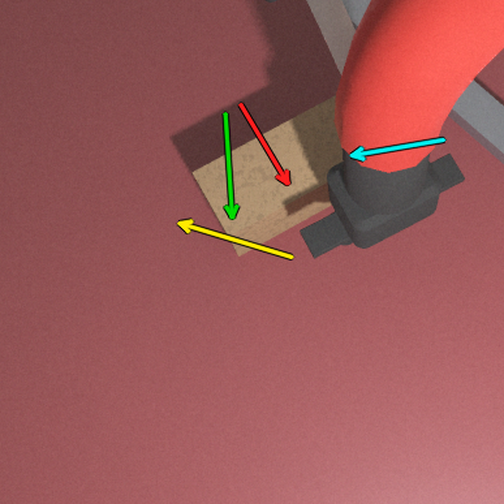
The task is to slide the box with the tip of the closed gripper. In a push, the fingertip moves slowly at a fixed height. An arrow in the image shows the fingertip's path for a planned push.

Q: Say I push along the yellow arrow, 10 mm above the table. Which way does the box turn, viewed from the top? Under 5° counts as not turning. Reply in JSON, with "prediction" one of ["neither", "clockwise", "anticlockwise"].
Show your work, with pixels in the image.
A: The push goes from (291, 257) to (180, 223).
In the image, it goes mostly left.
The center of mass is at (286, 177). Projected to the push's height, it's at (287, 184).
The push's line passes below the center of mass.
Pushing left, below the center of mass, turns it clockwise.
Answer: {"prediction": "clockwise"}
